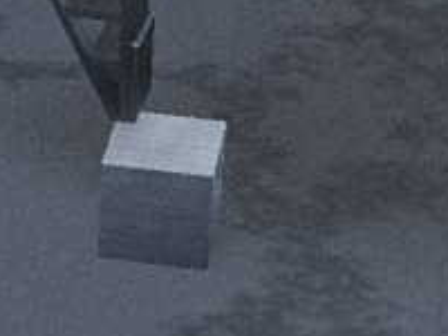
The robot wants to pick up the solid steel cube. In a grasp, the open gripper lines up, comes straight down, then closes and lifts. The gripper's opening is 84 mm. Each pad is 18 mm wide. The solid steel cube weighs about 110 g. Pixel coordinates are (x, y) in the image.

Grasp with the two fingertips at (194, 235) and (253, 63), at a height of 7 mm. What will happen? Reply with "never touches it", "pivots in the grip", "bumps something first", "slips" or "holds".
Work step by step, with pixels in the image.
Way in: a finger hits the solid steel cube at (214, 172).
Answer: bumps something first
